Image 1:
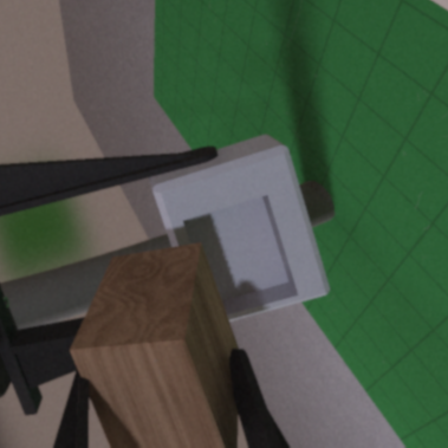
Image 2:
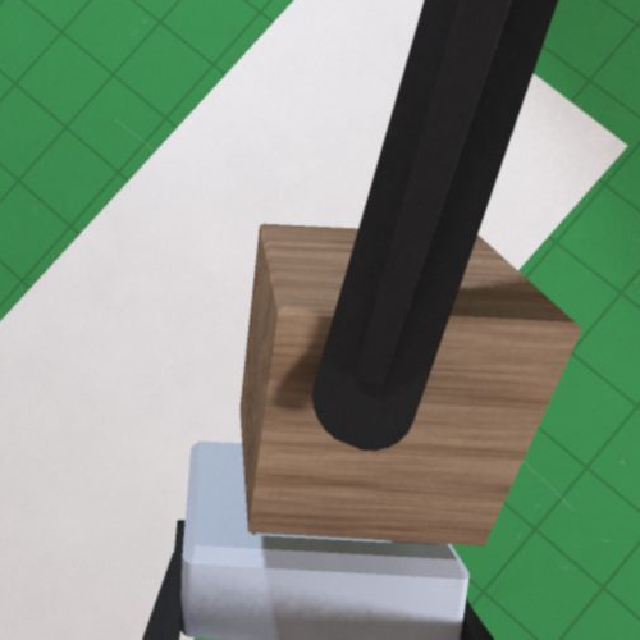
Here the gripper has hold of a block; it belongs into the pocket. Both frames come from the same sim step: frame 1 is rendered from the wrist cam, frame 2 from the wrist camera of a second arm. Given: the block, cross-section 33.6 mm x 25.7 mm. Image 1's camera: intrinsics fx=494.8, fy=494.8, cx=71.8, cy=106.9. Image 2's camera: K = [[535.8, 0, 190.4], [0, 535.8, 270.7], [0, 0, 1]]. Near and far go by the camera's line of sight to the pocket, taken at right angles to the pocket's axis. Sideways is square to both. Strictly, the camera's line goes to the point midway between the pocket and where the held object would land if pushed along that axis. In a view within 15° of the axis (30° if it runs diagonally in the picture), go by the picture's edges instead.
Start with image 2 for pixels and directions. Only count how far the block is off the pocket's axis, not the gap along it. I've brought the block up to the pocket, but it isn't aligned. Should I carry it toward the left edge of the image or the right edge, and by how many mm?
The left edge, 2 mm
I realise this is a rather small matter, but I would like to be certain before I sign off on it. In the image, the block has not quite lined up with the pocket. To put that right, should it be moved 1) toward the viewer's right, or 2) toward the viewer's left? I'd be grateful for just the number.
2
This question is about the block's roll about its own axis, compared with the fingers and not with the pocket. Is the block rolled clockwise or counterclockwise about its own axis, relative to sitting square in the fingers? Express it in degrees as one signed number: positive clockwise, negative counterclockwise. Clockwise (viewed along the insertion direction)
-26
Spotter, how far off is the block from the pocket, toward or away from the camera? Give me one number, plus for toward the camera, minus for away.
+23 mm
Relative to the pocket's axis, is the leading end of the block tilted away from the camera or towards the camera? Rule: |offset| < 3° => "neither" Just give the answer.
away
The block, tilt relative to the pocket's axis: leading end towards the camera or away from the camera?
away
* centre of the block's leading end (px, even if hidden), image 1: (175, 302)
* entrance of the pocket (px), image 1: (240, 258)
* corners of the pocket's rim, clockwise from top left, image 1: (182, 220), (267, 194), (298, 295), (215, 318)
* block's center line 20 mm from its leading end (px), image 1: (164, 353)
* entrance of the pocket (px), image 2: (329, 497)
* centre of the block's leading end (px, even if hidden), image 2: (345, 471)
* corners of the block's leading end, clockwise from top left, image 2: (242, 413), (418, 423), (477, 544), (251, 532)
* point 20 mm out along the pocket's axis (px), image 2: (337, 409)
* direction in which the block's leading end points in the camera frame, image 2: [-0.04, 0.89, 0.46]
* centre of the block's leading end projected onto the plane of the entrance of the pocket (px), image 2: (335, 576)
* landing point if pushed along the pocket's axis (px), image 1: (166, 267)
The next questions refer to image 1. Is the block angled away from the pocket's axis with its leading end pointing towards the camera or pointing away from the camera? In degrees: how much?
0°
